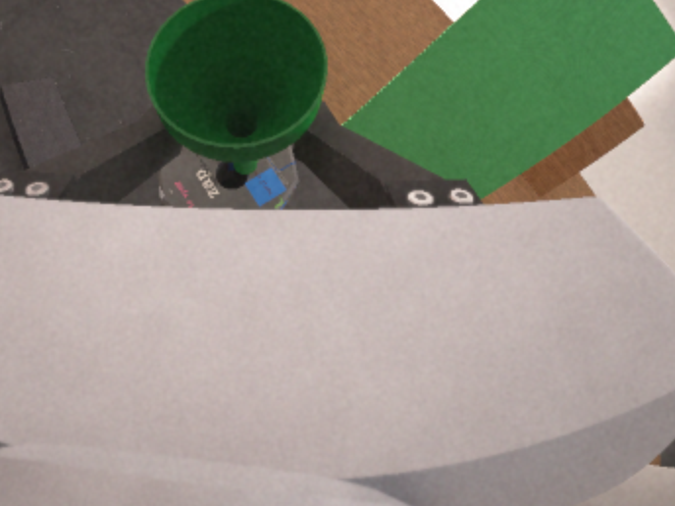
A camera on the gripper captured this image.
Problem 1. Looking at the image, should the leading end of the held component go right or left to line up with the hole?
left
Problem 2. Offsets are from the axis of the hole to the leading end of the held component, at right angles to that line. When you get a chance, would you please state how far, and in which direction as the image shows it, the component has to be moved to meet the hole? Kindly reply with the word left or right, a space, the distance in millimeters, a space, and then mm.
left 5.3 mm
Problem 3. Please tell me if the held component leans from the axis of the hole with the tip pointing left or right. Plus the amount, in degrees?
3 degrees right
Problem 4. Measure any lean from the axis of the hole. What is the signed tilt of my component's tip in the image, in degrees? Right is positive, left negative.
3°
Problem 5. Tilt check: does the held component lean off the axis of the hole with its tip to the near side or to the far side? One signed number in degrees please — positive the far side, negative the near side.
0
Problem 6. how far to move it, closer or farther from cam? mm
closer, 3.4 mm
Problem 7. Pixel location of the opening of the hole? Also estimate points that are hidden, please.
(231, 173)
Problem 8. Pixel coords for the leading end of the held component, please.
(245, 163)
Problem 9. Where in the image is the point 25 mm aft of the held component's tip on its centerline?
(243, 139)
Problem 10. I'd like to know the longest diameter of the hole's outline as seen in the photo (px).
33
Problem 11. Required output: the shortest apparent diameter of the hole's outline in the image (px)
31
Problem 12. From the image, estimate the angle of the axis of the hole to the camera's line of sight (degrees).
17
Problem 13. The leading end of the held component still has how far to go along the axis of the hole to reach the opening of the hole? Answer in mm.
Hard to tell at this size: probably 0 to 9 mm. A closer look would help.
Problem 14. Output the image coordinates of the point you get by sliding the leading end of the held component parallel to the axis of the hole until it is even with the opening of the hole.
(245, 165)
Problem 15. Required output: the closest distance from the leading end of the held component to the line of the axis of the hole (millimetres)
6.3
